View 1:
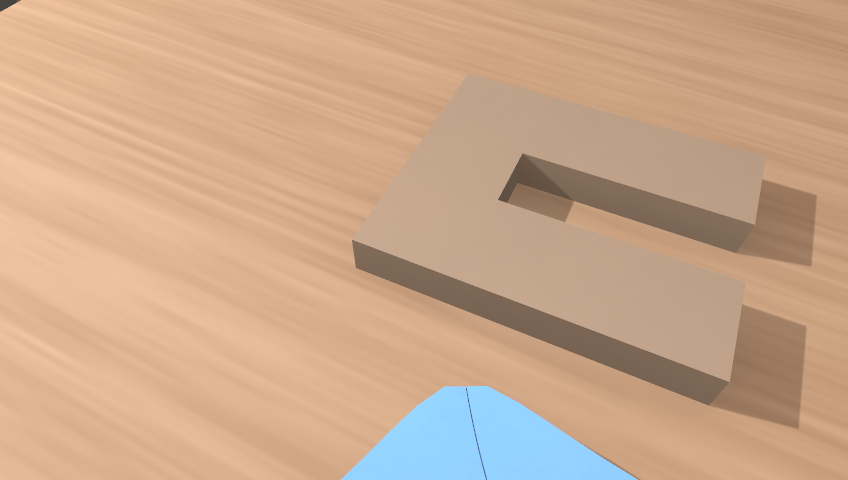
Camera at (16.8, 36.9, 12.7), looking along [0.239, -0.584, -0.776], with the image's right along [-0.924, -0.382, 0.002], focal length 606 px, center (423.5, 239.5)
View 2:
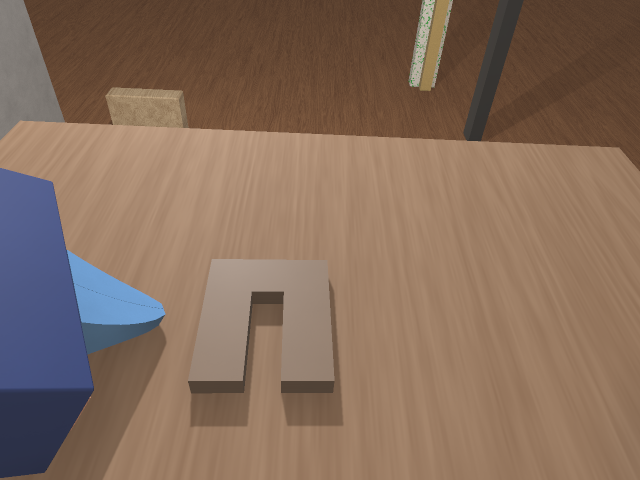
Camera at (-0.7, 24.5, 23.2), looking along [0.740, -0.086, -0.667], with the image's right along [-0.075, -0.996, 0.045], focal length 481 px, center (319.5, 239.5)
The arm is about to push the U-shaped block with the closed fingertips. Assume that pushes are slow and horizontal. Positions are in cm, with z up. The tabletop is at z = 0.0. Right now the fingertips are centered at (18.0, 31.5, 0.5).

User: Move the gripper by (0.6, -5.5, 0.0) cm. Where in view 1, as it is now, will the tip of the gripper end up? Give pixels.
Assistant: (514, 216)

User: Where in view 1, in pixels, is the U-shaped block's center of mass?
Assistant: (556, 206)

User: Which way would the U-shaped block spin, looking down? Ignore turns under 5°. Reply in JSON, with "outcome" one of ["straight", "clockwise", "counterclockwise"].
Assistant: {"outcome": "clockwise"}
